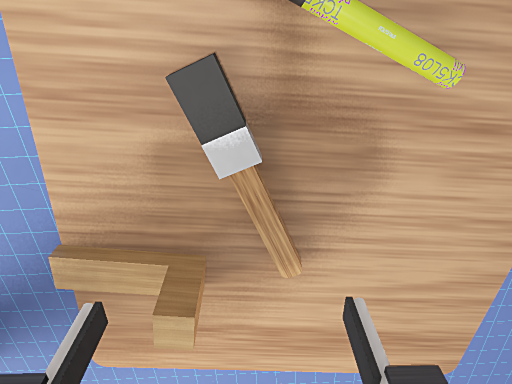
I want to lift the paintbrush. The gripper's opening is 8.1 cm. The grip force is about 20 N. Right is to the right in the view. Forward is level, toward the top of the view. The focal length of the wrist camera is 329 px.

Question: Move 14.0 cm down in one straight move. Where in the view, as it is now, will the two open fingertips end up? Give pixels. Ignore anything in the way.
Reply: (181, 156) and (294, 155)

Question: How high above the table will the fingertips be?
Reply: -0.8 cm

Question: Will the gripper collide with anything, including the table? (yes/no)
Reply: yes

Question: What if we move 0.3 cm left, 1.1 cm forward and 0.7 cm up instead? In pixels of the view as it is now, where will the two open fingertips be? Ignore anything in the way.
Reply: (78, 304) and (343, 299)

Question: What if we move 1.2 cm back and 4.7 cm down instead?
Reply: (148, 252) and (316, 249)

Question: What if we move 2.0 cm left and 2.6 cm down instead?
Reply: (80, 261) and (278, 258)

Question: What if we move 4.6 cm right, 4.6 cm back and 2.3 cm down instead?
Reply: (243, 342) and (415, 338)

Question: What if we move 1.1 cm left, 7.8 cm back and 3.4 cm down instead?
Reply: (140, 364) and (289, 361)

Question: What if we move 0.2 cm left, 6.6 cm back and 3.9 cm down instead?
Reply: (155, 340) and (305, 337)

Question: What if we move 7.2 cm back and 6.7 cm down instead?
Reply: (172, 309) and (302, 307)
